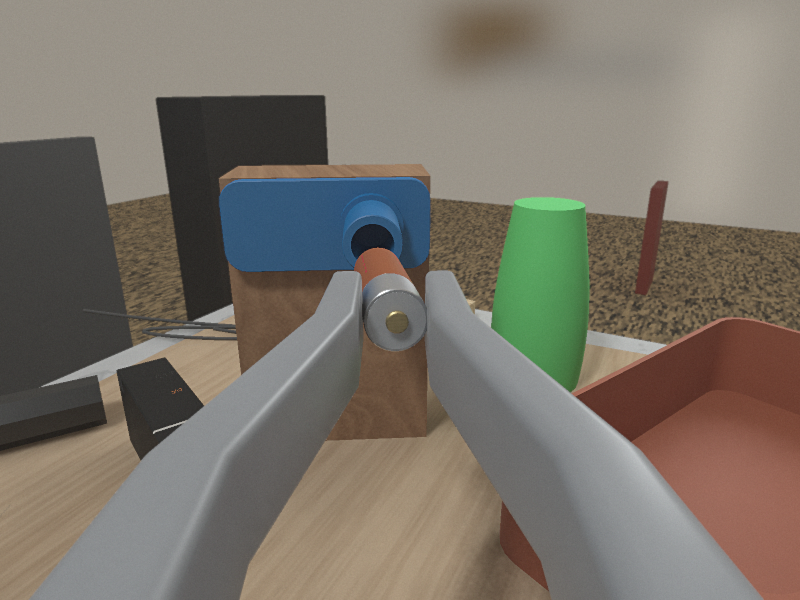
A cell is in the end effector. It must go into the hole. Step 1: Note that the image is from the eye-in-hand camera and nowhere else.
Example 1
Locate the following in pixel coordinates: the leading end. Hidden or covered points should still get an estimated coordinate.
(377,270)
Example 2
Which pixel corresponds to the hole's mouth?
(372,245)
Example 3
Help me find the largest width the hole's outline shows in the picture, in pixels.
44
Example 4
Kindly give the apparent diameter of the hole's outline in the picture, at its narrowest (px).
42
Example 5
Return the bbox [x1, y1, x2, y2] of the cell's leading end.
[354, 247, 401, 293]
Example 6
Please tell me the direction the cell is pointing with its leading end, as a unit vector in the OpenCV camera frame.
[-0.12, -0.27, 0.96]
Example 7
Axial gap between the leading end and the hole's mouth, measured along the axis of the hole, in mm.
Unclear from nearly end-on: roughly 19 to 40 mm. A look from the side would settle it.
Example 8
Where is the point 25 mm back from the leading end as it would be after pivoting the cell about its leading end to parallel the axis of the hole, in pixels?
(380,299)
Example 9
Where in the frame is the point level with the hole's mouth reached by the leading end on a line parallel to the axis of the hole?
(375,240)
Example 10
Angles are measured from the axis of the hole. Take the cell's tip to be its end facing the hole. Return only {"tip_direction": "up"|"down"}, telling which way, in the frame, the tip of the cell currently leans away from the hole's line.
{"tip_direction": "down"}
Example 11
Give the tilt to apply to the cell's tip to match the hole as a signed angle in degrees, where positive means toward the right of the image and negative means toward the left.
+3.3°
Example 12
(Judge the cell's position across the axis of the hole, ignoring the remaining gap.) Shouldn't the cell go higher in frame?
No
